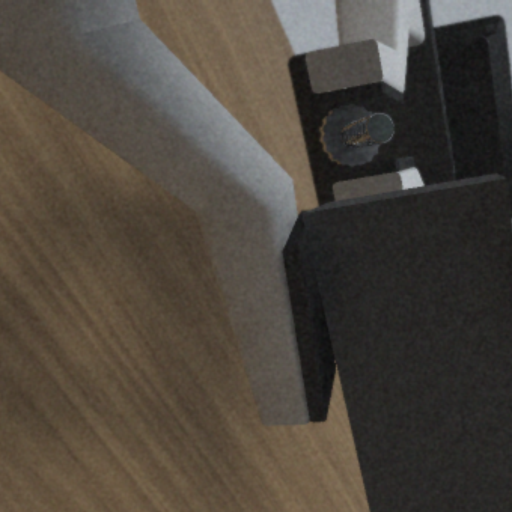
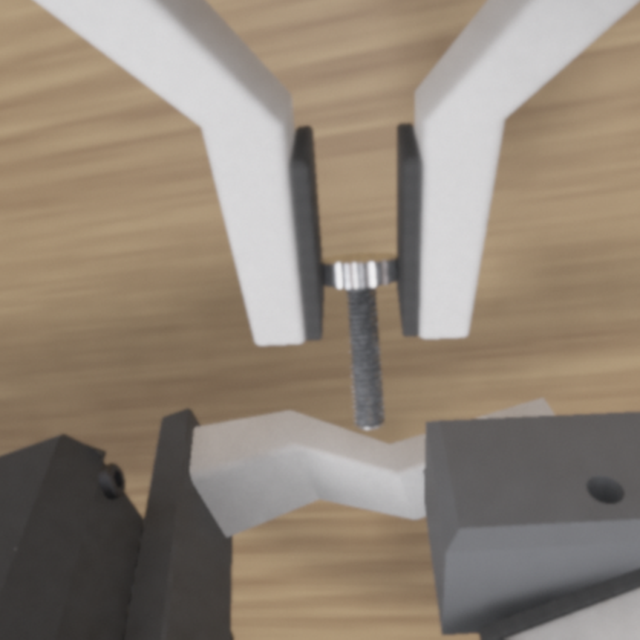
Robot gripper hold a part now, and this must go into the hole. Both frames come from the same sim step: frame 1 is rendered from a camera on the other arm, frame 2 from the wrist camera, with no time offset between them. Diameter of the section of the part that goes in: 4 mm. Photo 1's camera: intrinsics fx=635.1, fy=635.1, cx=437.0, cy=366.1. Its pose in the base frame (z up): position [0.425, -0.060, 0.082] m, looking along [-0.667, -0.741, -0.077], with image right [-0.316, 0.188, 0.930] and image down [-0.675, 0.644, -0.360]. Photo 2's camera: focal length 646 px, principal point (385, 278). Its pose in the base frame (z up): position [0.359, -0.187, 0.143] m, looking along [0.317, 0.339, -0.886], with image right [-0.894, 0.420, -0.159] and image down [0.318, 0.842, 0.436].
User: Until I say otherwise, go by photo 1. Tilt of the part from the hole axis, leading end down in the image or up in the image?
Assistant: up
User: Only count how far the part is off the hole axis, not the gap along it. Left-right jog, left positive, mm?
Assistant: -12.2 mm
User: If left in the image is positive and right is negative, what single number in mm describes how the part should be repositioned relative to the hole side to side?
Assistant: -12.2 mm
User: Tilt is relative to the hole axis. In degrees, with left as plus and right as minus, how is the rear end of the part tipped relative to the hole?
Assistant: +20°
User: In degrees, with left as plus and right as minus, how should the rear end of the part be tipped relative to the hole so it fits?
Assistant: -20°
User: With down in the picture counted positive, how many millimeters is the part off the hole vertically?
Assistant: -26.5 mm
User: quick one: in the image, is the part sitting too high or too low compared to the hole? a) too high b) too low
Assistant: a
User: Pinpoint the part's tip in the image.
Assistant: (380, 128)
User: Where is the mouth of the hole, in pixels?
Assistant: (470, 330)
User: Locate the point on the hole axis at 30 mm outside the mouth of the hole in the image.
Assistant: (464, 287)
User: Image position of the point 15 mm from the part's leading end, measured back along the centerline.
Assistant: (356, 134)
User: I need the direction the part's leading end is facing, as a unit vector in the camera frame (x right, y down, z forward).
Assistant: [0.32, 0.28, -0.91]
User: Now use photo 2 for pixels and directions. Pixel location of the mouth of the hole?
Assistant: (605, 489)
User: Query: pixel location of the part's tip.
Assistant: (369, 423)
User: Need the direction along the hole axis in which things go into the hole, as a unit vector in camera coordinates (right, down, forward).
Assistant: [0.01, 0.87, 0.49]
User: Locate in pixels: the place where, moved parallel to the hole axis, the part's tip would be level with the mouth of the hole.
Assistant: (370, 454)
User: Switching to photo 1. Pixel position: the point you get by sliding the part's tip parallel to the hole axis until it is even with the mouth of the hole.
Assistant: (376, 126)
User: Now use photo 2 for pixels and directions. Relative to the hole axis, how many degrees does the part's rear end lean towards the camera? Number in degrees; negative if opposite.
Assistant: -19
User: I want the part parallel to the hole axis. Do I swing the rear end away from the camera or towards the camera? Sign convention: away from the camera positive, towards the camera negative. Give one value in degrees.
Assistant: -19
